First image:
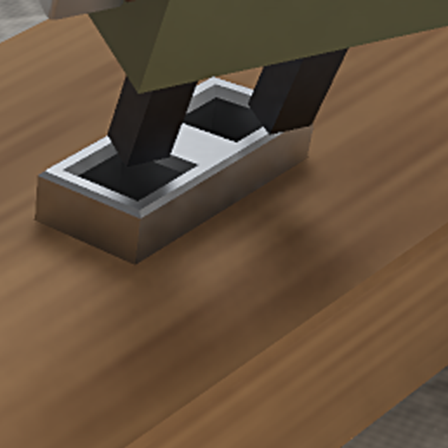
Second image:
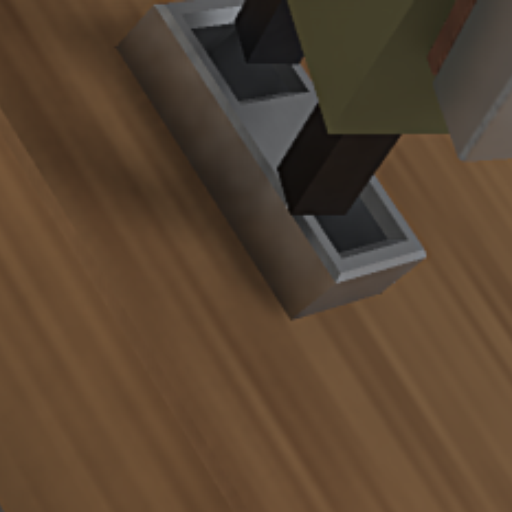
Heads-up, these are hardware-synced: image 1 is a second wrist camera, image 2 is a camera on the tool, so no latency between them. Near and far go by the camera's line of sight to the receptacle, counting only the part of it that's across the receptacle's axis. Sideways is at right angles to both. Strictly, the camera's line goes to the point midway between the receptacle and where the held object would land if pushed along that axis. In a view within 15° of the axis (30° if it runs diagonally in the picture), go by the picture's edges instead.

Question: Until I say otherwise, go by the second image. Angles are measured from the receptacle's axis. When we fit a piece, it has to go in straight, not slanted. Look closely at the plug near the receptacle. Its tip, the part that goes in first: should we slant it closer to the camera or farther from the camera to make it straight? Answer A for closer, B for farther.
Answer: A
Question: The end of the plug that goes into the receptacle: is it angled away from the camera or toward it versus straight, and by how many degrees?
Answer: Away from the camera, 14°
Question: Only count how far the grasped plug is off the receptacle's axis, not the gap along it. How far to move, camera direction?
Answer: 2.4 mm away from the camera.
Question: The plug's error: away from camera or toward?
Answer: Toward the camera.
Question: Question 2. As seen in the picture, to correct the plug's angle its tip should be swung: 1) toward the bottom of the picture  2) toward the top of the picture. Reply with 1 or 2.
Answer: 2
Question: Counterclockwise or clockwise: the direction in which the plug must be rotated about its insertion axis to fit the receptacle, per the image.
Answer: counterclockwise
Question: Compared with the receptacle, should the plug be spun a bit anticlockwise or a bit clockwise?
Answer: anticlockwise
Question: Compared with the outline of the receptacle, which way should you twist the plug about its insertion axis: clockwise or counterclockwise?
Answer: Twist it counterclockwise.
